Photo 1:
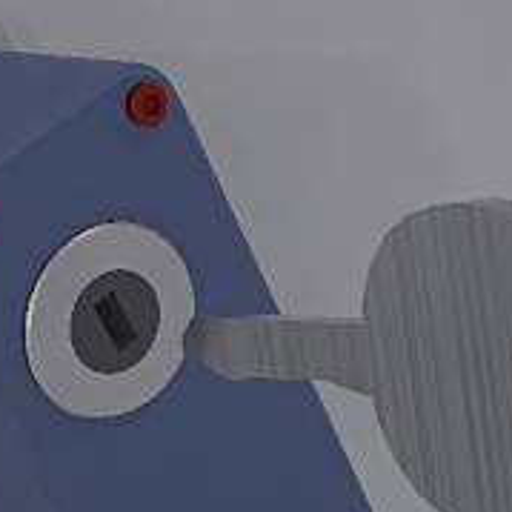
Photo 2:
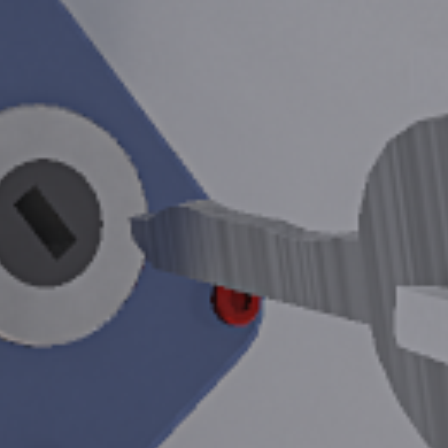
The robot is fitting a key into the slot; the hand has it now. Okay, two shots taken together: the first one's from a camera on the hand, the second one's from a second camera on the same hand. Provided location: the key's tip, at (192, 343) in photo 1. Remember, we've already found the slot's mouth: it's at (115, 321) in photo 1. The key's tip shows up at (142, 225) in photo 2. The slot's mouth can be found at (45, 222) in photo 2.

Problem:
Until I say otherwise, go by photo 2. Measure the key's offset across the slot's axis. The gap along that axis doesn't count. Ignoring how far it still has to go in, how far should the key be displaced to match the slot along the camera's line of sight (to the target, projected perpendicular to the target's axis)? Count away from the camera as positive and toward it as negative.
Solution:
-1.6 mm
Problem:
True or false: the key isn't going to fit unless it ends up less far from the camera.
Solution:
True
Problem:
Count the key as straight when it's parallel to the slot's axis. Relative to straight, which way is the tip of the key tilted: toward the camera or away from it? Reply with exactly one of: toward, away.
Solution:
toward
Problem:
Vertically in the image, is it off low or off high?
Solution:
Low
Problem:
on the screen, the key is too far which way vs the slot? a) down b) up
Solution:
a
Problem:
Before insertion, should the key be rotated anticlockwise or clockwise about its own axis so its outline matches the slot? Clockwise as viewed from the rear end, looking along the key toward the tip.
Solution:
anticlockwise
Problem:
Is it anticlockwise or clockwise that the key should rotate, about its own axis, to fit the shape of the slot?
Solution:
anticlockwise
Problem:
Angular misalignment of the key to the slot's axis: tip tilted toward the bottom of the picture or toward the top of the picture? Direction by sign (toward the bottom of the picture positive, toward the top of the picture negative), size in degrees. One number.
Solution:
-10
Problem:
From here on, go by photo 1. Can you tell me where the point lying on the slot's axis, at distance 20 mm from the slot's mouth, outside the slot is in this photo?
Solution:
(218, 360)
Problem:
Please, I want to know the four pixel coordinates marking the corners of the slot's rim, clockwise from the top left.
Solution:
(93, 306), (112, 290), (137, 337), (118, 353)
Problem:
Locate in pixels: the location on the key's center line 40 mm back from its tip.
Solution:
(447, 363)
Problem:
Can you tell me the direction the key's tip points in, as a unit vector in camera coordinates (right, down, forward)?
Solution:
[-0.51, 0.05, 0.86]
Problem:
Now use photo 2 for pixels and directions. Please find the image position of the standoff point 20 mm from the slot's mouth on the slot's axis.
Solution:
(137, 210)
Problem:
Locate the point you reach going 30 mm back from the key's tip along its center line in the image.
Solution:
(365, 274)
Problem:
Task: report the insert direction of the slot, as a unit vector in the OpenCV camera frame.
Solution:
[-0.41, 0.23, 0.88]
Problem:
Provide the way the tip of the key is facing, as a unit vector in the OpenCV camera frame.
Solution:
[-0.51, 0.05, 0.86]
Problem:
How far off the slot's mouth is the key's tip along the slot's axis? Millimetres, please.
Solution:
17.4 mm
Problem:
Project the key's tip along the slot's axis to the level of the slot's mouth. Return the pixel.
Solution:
(62, 234)
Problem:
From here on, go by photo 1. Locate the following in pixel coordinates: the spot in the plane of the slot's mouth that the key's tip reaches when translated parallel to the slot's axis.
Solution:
(104, 311)
